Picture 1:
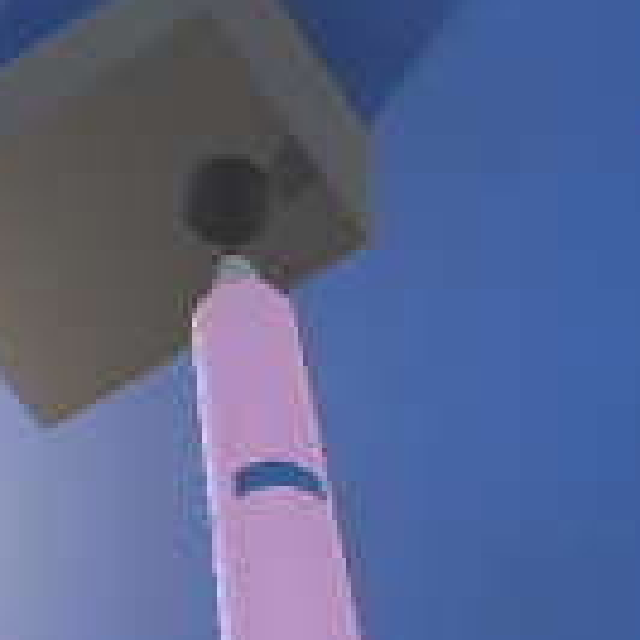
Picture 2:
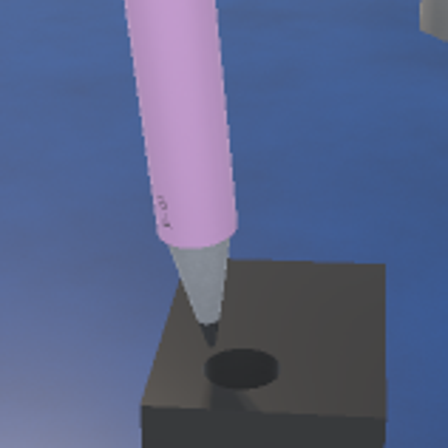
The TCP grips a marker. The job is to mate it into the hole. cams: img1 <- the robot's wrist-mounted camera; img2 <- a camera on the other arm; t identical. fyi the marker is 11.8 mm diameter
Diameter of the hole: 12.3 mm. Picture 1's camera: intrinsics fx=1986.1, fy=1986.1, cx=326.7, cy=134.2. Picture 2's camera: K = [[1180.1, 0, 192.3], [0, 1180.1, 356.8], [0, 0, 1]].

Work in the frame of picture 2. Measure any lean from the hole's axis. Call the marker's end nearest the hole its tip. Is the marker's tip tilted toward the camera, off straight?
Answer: No.
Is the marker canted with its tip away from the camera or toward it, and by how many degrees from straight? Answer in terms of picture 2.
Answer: Tip away from the camera, 5°
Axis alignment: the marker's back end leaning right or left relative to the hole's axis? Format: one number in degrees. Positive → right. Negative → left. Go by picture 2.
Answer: -4
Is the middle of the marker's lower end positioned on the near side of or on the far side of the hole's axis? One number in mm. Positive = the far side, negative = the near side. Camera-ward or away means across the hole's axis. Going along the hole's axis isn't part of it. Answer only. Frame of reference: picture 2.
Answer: +3.1
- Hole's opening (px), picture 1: (228, 201)
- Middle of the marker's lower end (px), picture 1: (232, 250)
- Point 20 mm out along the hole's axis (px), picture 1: (218, 268)
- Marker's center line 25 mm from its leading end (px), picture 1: (246, 341)
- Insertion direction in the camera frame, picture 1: [0.01, -0.35, 0.94]
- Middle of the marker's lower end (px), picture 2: (211, 345)
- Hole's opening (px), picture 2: (241, 368)
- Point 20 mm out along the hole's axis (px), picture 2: (240, 253)
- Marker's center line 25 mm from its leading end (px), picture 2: (194, 206)
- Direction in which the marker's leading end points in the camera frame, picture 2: [0.11, 0.81, 0.58]
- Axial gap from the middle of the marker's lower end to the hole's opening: 2.4 mm
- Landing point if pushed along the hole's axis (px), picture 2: (212, 358)
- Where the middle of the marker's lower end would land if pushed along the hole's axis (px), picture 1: (233, 242)
